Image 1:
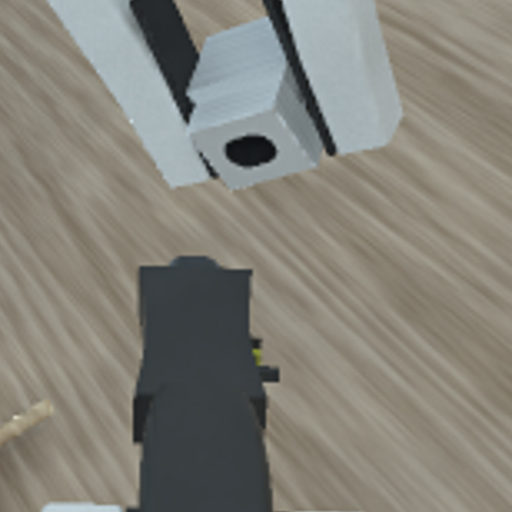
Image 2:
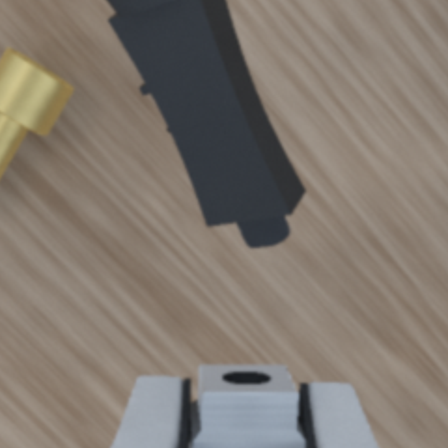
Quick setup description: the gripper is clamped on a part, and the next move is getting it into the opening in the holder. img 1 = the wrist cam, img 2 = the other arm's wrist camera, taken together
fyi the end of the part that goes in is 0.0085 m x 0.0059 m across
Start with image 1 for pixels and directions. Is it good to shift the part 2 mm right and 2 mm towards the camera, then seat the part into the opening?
Not yet. Tilt the part's back end 9° left and 28° away from the camera, pivoting on its leading end. Roll it 33° counterclockwise, as seen from its back end. Then make that move, and guide it straight in.
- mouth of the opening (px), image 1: [250, 151]
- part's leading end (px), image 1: [193, 272]
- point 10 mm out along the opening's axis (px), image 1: [235, 196]
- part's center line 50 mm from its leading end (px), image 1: [200, 450]
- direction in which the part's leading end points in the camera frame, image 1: [0.00, -0.46, 0.89]
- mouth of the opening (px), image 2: [246, 377]
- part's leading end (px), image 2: [268, 238]
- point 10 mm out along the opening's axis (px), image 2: [248, 324]
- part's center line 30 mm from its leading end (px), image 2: [198, 78]
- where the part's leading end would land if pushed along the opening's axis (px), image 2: [262, 378]
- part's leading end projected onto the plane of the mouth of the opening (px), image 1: [234, 153]
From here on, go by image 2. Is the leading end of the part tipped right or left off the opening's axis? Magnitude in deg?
right, 24°
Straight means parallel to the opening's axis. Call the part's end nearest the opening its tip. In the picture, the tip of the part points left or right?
right
